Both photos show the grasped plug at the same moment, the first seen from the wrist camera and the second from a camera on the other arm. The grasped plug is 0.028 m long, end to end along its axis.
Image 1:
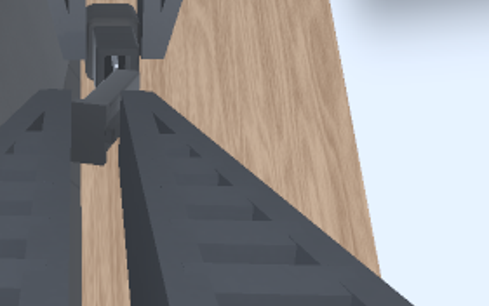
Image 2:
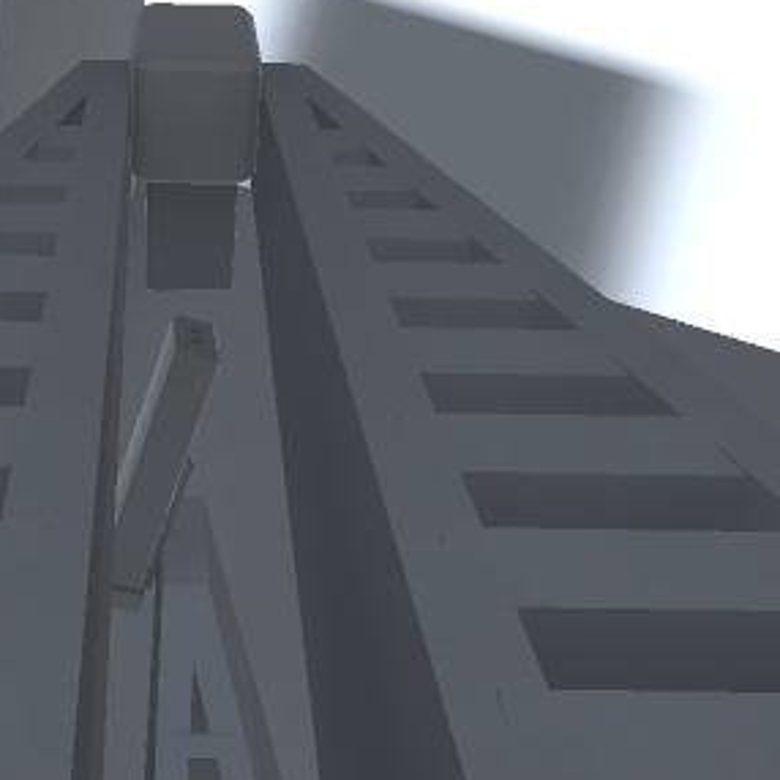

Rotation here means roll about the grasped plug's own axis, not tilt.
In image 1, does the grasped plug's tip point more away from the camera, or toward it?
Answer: away
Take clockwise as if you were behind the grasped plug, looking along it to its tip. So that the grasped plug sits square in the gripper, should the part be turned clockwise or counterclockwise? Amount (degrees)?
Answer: counterclockwise, 1°
